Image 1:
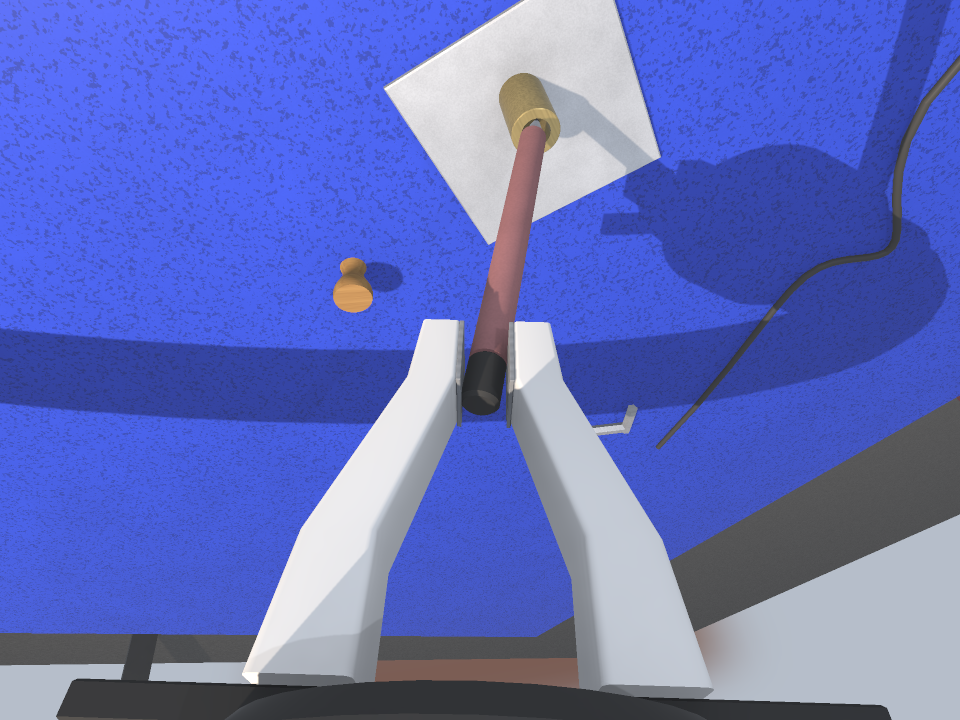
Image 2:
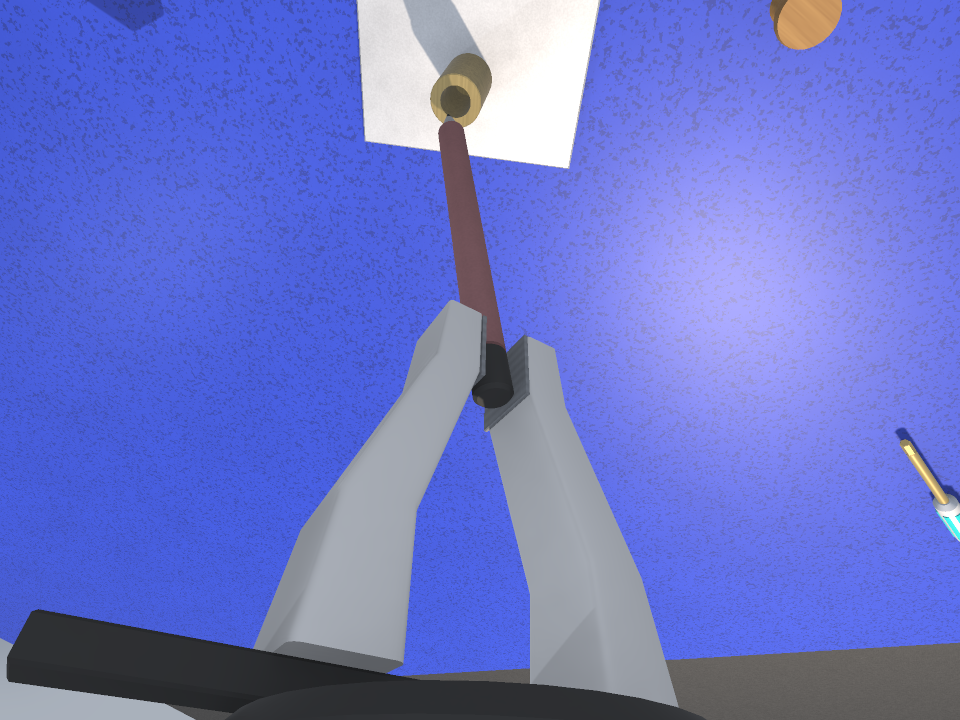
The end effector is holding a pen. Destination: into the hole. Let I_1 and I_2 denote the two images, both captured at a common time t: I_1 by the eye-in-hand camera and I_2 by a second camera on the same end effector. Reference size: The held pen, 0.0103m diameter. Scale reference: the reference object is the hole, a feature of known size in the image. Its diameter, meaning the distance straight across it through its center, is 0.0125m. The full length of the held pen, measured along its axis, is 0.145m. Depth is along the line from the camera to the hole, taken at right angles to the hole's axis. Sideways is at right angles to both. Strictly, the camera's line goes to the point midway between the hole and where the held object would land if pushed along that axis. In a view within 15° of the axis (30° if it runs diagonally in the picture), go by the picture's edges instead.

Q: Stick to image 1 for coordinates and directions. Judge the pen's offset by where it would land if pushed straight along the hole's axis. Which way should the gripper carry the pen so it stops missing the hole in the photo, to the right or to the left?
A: It should carry it to the left.

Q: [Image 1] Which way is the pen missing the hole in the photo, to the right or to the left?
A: It's missing it to the right.

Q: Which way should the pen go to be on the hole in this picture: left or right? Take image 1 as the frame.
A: left

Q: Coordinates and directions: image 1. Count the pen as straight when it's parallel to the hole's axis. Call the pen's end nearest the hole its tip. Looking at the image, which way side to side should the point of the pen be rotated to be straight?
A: Left

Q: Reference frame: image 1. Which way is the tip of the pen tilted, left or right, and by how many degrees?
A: Right, 16 degrees

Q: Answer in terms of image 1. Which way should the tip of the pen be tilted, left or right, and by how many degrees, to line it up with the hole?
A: Left, 16 degrees

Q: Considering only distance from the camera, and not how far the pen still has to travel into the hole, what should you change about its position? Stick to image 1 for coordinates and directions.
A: Move it farther from the camera
